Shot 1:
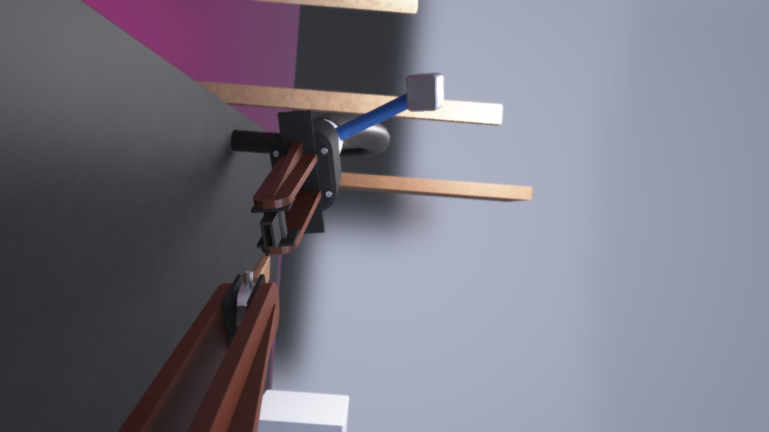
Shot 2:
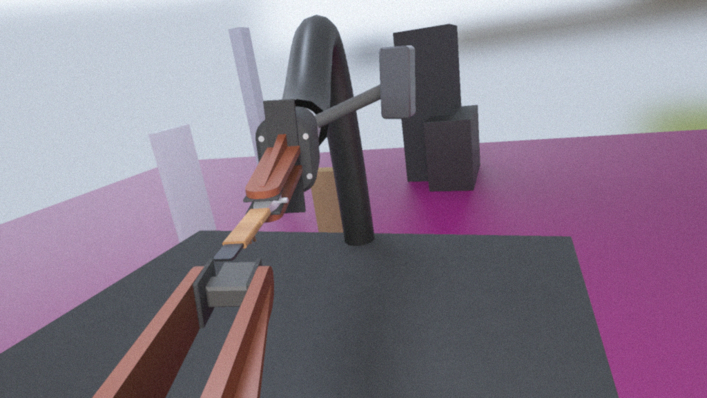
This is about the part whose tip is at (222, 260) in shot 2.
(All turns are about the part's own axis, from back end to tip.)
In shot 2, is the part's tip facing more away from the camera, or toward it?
toward
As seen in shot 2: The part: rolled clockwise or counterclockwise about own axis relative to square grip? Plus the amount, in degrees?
counterclockwise, 6°
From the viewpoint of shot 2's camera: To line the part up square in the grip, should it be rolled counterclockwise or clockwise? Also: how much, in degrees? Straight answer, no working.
clockwise, 6°
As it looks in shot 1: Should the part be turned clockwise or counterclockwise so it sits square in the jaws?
counterclockwise
